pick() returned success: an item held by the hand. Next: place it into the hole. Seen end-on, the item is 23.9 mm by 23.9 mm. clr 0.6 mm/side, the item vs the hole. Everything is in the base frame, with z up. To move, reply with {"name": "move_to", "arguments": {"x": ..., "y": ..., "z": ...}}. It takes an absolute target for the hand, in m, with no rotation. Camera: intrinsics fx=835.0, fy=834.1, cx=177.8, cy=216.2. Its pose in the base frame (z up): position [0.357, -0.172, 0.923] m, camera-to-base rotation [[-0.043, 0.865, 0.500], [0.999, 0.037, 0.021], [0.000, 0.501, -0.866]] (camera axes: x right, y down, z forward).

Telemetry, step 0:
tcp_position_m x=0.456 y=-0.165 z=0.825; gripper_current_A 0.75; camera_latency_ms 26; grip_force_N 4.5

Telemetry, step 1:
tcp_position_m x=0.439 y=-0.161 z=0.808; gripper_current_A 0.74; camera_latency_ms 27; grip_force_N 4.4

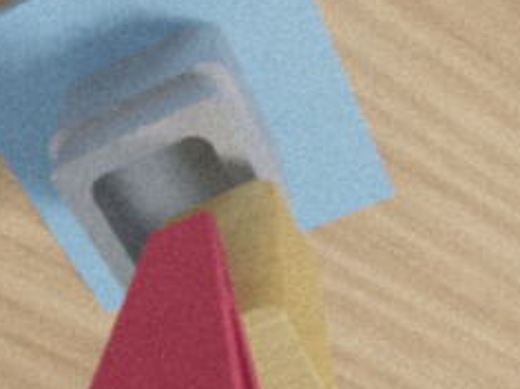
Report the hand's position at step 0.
x=0.456 y=-0.165 z=0.825
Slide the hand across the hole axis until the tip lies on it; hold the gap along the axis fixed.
{"name": "move_to", "arguments": {"x": 0.435, "y": -0.174, "z": 0.808}}
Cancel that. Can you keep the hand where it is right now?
{"name": "move_to", "arguments": {"x": 0.439, "y": -0.161, "z": 0.808}}
